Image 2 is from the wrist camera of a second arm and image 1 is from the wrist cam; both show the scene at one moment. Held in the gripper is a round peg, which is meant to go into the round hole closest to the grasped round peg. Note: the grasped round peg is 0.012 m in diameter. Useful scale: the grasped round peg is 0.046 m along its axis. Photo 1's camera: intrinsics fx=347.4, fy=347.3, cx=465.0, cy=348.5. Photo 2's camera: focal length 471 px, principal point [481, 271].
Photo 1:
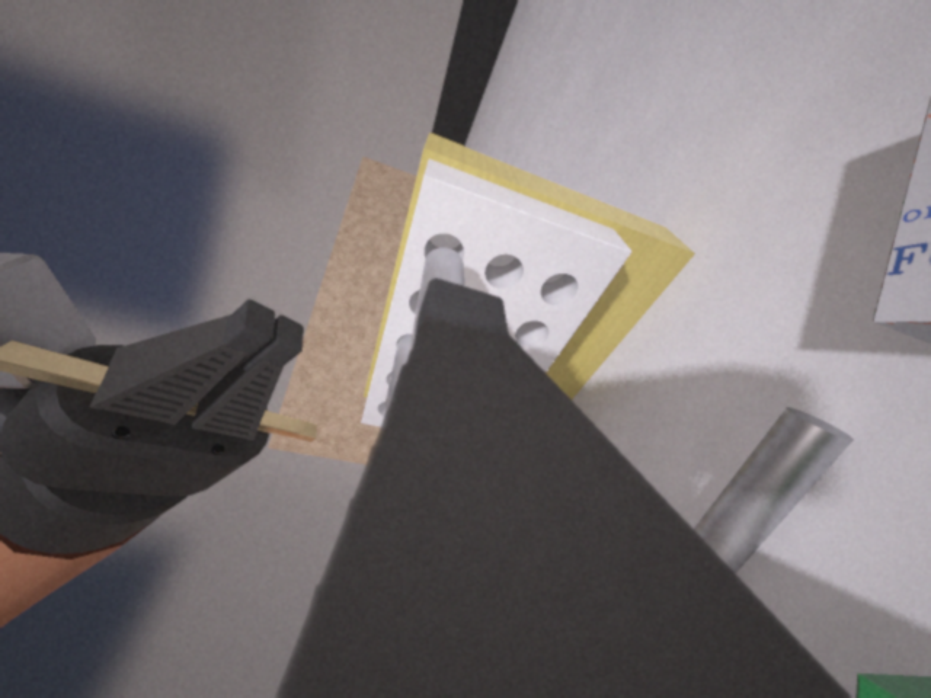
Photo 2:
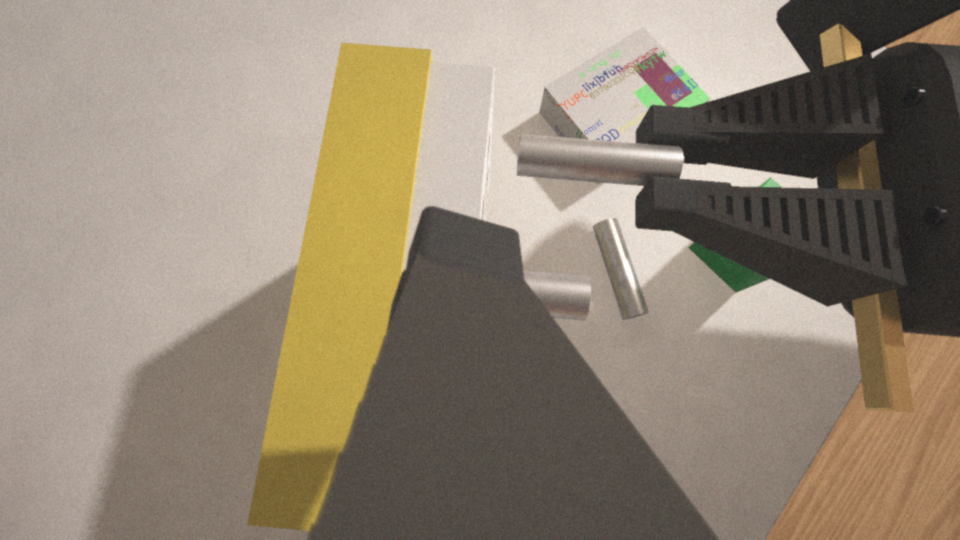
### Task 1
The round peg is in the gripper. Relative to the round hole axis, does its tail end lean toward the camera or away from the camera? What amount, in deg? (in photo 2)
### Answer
0 deg
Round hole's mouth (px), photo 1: [444, 252]
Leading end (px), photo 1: [444, 266]
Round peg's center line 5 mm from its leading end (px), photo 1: [443, 275]
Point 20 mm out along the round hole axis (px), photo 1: [441, 285]
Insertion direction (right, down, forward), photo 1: [-0.01, -0.66, 0.75]
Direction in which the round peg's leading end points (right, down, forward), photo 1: [-0.01, -0.66, 0.75]
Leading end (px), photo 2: [518, 155]
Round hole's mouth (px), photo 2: [488, 152]
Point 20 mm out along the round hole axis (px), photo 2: [556, 157]
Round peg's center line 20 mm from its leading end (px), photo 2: [586, 160]
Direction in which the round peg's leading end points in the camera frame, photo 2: [-1.00, -0.09, 0.02]
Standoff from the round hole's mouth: 8.9 mm
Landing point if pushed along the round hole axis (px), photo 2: [488, 152]
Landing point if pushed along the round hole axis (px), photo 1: [445, 253]
